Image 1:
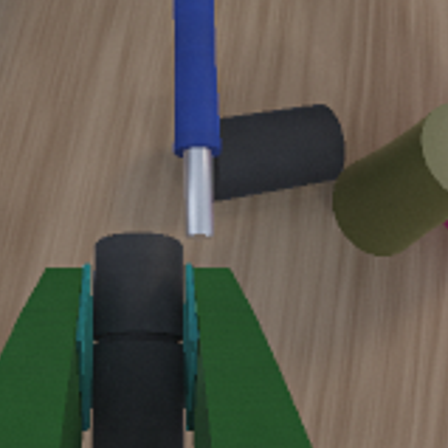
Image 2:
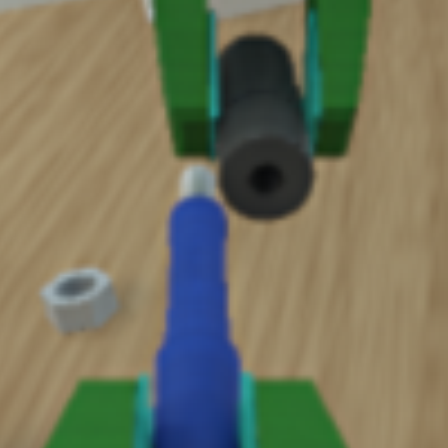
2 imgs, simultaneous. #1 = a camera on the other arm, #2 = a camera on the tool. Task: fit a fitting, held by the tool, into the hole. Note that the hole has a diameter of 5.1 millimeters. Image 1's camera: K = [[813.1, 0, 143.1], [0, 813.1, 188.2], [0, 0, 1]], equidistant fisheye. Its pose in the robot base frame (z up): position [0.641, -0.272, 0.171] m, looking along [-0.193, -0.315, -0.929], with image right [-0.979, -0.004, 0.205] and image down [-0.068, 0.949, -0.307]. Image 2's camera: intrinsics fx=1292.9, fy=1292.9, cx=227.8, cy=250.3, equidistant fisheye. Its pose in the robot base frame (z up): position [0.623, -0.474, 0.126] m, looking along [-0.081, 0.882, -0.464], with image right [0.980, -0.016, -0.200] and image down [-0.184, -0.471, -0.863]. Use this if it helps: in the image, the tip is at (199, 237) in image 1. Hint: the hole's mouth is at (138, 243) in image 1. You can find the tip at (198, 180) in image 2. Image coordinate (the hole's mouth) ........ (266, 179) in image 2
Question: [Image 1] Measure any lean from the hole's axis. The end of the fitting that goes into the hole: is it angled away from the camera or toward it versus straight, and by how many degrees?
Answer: Away from the camera, 3.6°
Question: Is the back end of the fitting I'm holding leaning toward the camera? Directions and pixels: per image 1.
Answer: Yes.
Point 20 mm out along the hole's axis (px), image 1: (138, 130)
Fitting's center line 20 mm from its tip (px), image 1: (196, 121)
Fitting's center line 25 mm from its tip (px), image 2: (198, 256)
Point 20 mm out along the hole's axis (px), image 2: (273, 246)
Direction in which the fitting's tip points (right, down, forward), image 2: [-0.02, -0.43, 0.90]
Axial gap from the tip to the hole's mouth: 1.0 mm
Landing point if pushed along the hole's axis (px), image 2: (198, 177)
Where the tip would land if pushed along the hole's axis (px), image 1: (199, 243)
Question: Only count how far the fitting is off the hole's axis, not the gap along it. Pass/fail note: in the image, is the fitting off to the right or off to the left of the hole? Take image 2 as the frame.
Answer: Off to the left
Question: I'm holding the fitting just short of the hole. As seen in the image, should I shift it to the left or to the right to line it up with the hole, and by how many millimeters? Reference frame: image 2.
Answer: To the right, 9.8 mm
